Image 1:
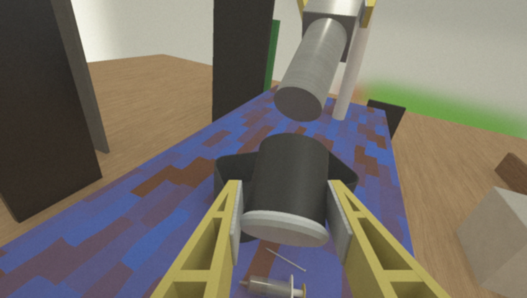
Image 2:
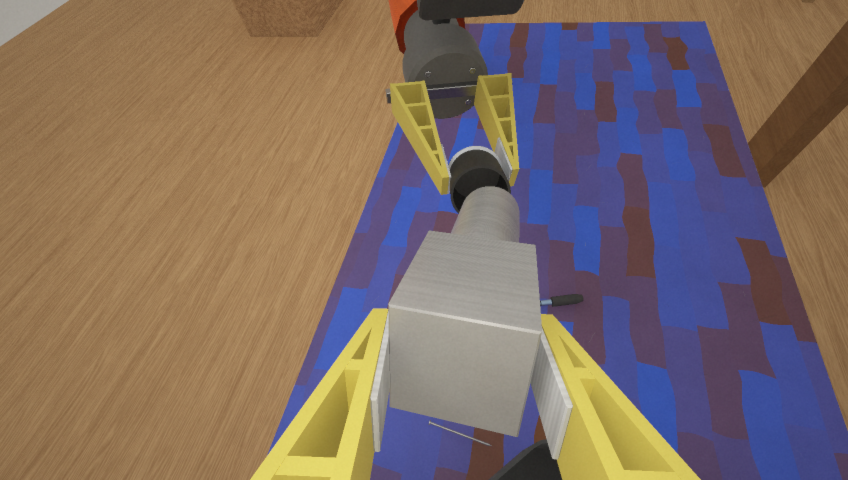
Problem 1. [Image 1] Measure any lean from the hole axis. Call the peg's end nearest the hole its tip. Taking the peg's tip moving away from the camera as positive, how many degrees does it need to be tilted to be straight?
-2.5°
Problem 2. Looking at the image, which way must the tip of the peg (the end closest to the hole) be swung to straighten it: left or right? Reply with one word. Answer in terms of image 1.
right
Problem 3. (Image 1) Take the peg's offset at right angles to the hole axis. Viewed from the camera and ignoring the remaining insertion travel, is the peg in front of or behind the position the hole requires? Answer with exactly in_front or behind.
in_front
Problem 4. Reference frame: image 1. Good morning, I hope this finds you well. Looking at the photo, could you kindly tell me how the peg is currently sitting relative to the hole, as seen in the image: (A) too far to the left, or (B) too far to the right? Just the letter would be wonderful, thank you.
A
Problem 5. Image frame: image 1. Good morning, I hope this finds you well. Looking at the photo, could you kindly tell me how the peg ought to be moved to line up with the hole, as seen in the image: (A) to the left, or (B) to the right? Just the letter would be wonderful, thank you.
B
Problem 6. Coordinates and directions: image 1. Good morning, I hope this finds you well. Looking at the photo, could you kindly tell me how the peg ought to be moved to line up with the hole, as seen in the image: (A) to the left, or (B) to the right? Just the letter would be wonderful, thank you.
B
